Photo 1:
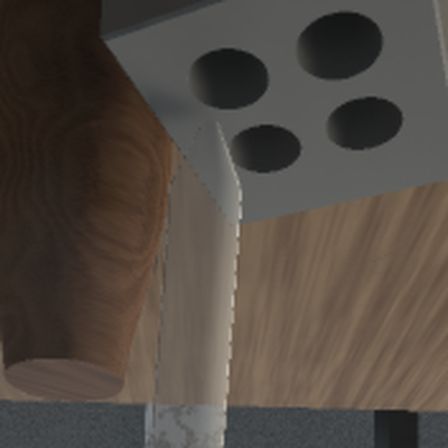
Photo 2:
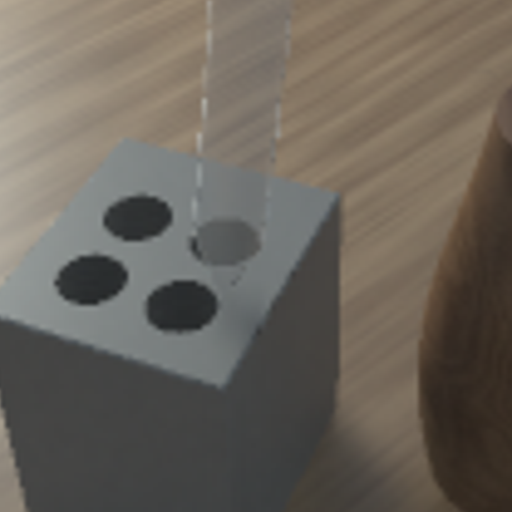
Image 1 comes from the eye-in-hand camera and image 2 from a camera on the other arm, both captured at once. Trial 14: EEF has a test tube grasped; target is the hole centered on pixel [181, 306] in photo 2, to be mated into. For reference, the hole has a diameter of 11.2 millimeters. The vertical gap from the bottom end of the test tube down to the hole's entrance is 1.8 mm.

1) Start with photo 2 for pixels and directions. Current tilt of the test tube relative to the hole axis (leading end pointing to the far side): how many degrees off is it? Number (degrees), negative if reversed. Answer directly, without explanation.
-2
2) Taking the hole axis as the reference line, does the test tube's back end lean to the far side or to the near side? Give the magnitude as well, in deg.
2 degrees to the far side
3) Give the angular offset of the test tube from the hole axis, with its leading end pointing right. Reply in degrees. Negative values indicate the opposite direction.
-7
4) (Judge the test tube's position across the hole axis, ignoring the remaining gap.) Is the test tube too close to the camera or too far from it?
Too far
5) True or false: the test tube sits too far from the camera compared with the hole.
True
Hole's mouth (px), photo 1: [228, 80]
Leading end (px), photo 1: [210, 126]
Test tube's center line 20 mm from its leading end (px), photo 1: [200, 261]
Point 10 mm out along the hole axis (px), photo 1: [226, 147]
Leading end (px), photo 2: [224, 283]
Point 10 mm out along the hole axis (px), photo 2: [176, 257]
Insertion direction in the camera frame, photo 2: [0.04, 0.74, 0.67]
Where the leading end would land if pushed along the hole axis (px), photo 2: [224, 292]
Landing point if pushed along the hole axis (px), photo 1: [210, 114]
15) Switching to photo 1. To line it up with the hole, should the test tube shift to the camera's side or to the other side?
the camera's side
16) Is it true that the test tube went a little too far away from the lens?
Yes
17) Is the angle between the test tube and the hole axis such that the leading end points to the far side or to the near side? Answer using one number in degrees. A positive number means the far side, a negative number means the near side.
-6
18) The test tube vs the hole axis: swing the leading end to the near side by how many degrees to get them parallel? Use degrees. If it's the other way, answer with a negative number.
-6
